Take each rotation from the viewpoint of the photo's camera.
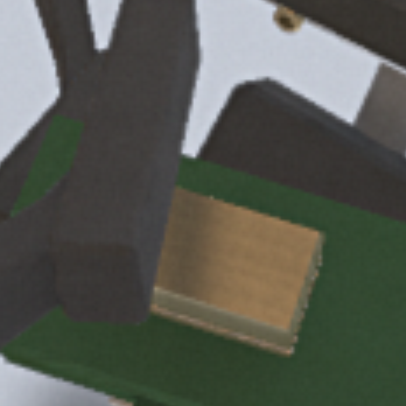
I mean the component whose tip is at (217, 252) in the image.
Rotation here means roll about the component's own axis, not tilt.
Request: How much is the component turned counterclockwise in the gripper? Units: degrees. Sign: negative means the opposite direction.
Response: 11

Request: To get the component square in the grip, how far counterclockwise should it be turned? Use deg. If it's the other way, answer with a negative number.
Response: -11
